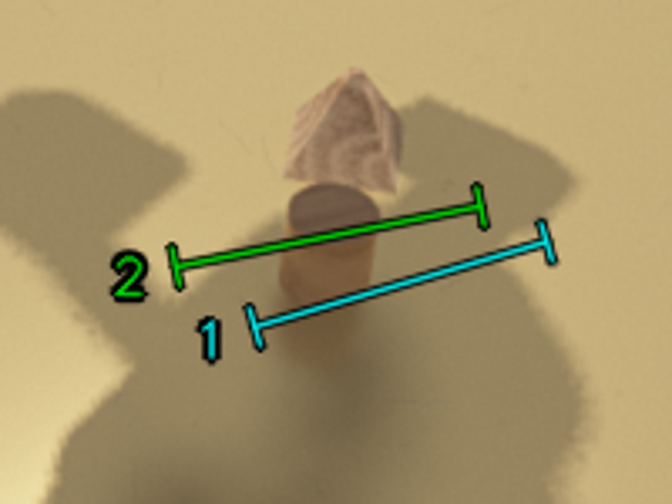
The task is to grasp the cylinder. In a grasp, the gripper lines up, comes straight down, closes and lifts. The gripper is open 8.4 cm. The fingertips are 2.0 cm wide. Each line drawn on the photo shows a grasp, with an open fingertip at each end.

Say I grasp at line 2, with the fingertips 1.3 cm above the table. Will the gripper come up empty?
No.
